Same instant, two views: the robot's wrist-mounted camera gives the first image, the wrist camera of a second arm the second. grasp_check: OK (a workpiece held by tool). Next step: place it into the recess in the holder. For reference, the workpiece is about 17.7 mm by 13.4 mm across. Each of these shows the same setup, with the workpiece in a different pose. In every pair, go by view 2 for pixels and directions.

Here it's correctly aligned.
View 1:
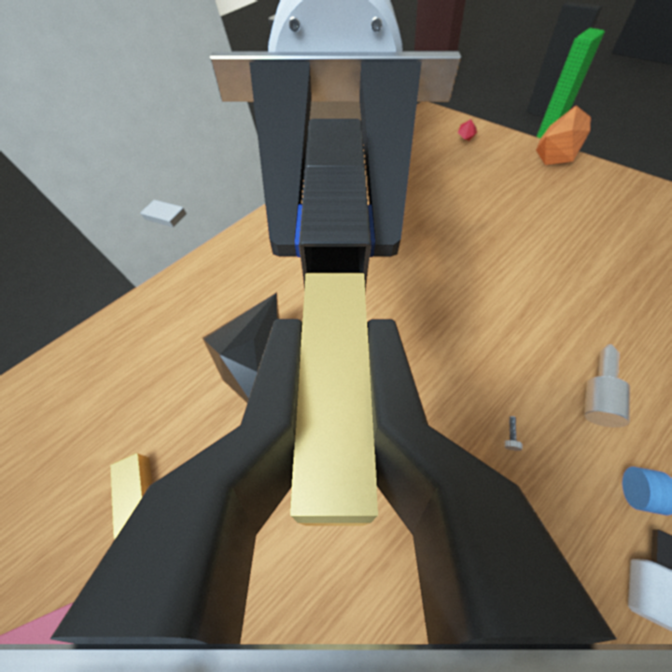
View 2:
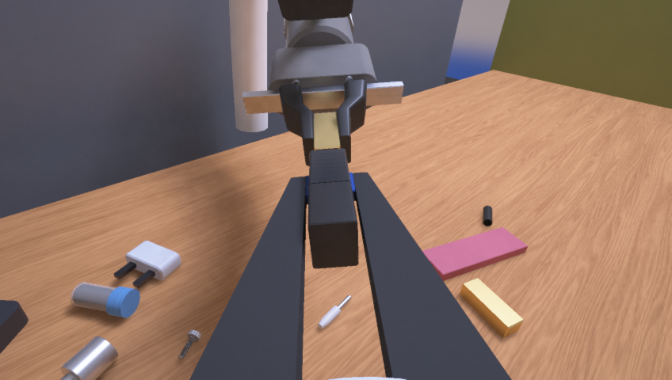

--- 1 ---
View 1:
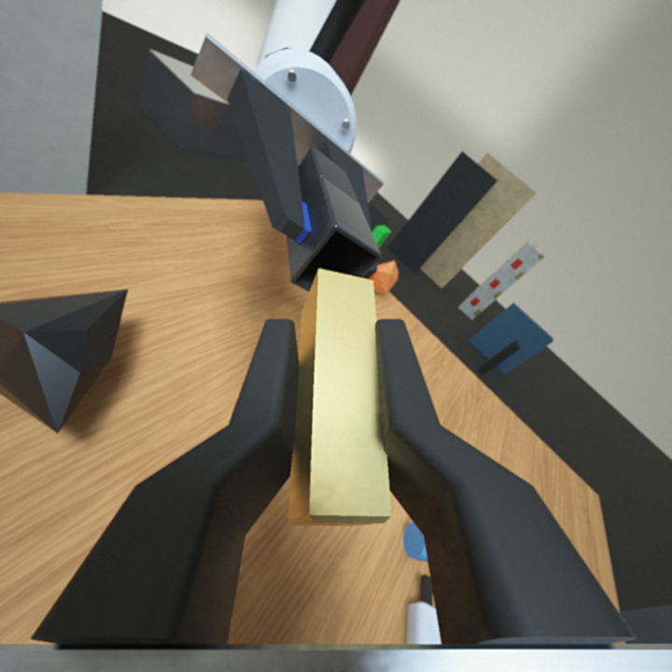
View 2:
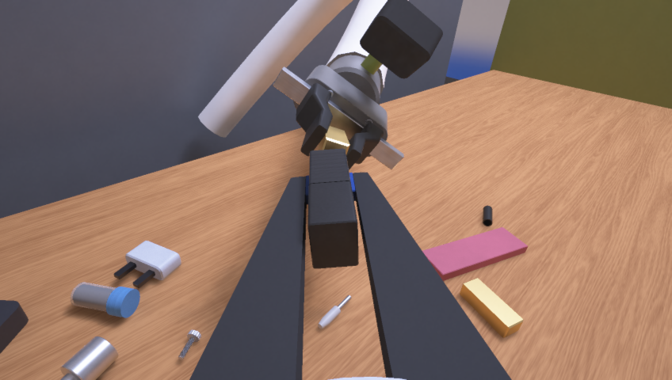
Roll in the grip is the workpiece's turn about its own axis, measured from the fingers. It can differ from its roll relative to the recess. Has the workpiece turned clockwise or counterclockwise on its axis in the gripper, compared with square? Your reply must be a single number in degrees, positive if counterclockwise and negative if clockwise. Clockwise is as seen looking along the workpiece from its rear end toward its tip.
-18
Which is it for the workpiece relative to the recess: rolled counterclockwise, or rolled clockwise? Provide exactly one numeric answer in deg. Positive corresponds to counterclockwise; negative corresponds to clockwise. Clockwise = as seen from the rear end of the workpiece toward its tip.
22
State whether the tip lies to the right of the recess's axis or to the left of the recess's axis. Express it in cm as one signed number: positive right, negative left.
0.3
